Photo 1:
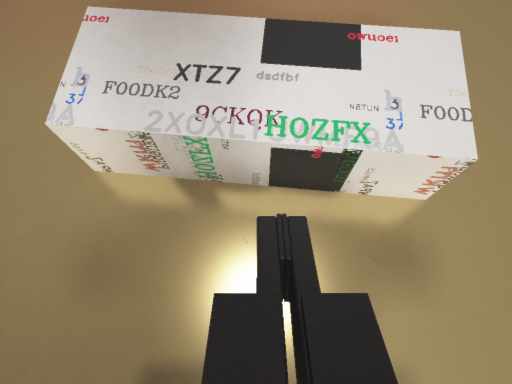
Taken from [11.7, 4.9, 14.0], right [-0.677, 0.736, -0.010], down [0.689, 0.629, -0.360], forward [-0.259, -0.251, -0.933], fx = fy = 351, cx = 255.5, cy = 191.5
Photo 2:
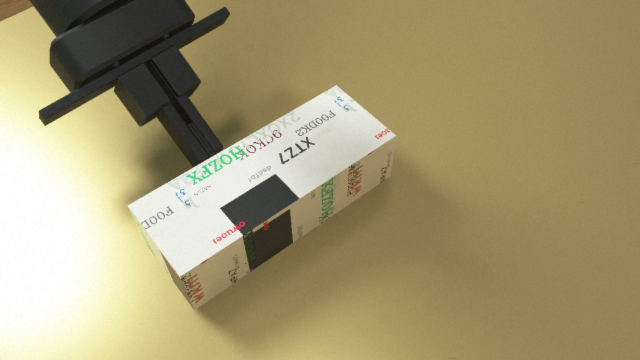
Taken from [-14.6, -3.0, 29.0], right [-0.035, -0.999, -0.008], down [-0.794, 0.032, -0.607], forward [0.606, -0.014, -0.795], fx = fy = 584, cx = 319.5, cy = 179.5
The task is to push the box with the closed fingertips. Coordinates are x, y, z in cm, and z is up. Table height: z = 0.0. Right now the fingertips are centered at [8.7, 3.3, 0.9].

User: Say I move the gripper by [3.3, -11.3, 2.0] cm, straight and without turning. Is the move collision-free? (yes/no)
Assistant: no

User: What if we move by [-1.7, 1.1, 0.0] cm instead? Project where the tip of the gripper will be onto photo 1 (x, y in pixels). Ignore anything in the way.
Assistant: [330, 220]

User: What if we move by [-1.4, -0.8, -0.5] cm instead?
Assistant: [288, 200]

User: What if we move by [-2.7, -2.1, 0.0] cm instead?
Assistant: [284, 153]
